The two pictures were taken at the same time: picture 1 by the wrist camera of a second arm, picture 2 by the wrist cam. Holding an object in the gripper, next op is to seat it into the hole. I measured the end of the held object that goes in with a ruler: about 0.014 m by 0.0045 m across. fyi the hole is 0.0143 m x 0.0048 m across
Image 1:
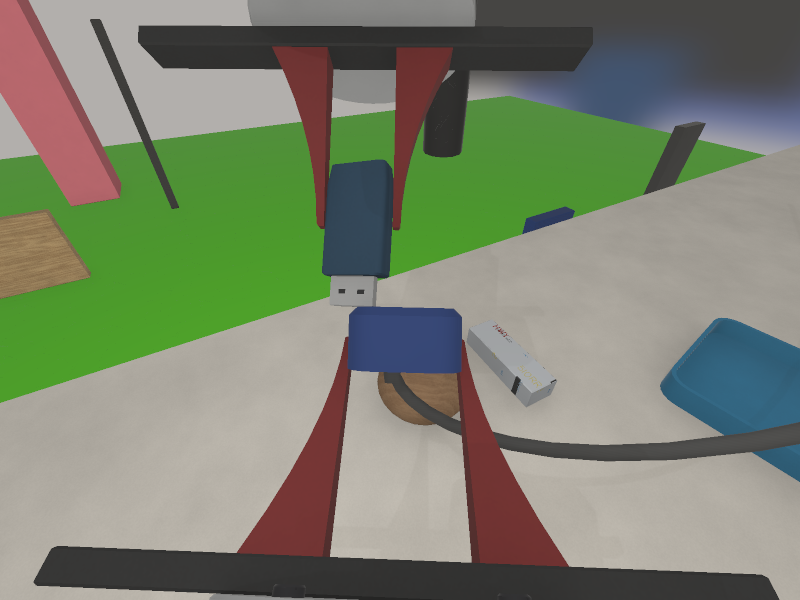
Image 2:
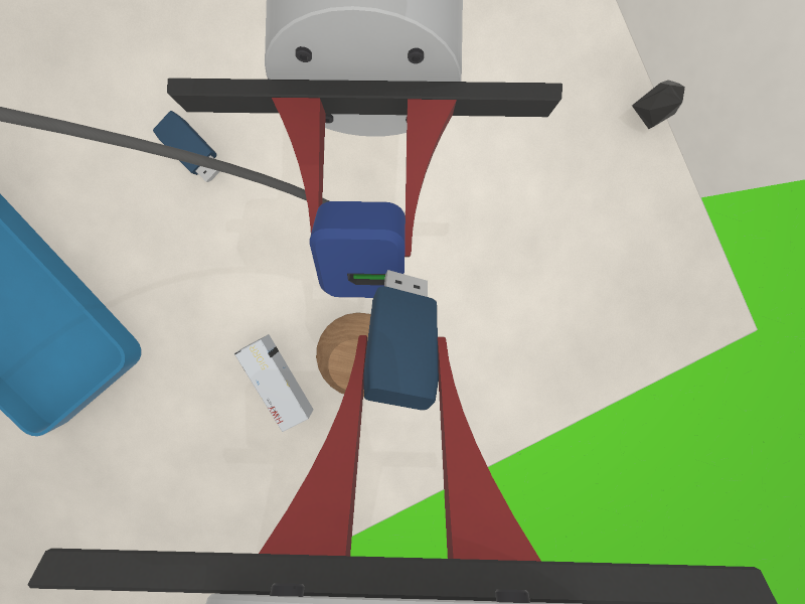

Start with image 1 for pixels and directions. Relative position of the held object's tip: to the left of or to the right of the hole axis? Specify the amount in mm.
12.0 mm left
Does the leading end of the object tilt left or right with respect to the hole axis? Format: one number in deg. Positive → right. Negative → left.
-2
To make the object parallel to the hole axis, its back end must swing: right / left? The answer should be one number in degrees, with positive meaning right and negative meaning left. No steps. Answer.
-2
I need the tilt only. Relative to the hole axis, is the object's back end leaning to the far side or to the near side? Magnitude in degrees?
1 degree to the far side
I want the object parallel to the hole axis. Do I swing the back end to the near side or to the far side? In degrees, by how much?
1 degree to the near side
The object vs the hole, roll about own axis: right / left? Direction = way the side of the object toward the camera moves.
left
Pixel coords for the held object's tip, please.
x=353, y=306
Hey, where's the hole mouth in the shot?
x=393, y=308
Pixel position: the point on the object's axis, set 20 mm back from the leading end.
x=357, y=240
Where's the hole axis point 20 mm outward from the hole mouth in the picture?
x=395, y=242
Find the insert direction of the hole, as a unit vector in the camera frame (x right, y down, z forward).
[-0.02, 1.00, -0.03]
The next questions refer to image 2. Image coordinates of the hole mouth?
x=370, y=279
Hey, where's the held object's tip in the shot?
x=405, y=279
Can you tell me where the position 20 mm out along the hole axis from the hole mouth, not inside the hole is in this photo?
x=365, y=327
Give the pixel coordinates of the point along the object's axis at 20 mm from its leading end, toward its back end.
x=403, y=328
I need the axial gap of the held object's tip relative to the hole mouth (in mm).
0.3
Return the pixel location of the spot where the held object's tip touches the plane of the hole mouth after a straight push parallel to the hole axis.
x=405, y=278
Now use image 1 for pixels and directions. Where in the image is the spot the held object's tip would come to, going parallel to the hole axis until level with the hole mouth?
x=353, y=307
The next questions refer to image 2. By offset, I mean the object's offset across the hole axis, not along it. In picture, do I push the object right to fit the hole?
No
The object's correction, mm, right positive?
-11.9 mm
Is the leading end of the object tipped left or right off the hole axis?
right
